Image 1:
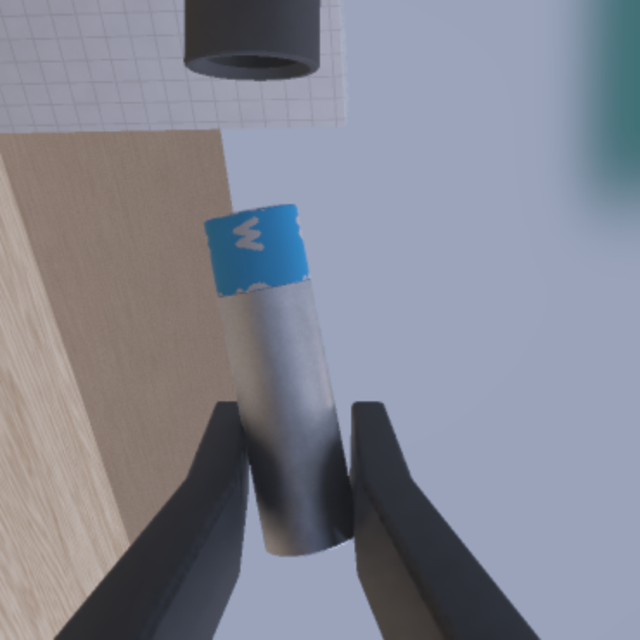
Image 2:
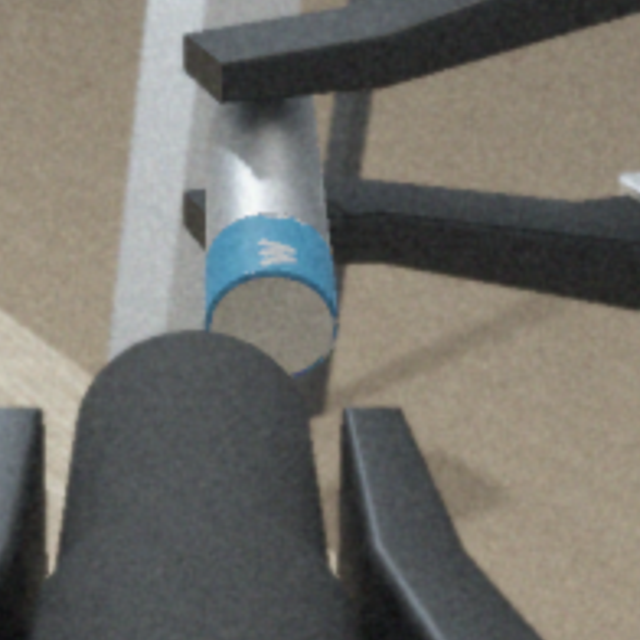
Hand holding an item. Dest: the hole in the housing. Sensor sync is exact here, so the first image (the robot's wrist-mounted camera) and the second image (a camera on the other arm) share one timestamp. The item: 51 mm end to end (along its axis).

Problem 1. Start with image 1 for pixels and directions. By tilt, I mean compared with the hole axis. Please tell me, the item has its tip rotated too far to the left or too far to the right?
Too far to the left.
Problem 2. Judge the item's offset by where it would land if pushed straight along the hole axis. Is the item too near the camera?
Yes
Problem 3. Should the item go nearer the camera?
No
